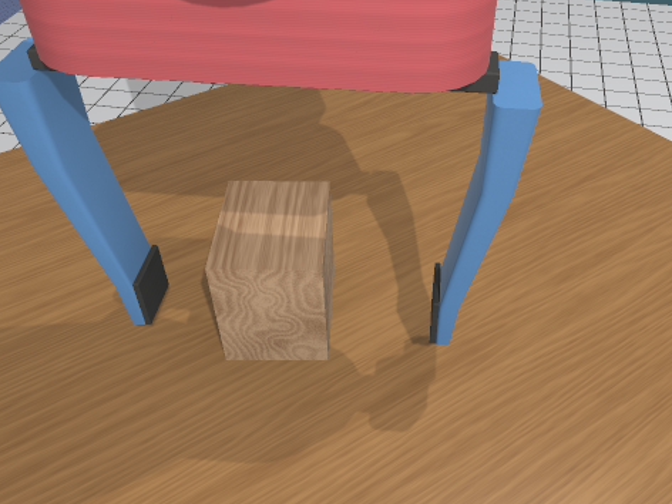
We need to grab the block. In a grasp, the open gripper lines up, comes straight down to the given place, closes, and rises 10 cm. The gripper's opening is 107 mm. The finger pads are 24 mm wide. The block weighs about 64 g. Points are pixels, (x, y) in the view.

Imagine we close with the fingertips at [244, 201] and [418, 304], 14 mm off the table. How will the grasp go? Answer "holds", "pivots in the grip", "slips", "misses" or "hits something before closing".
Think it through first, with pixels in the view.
Way in: clear.
The fingers overlap it by 33 mm from their tips.
They meet a corner or a slope.
That's too steep for friction to hold.
Answer: slips
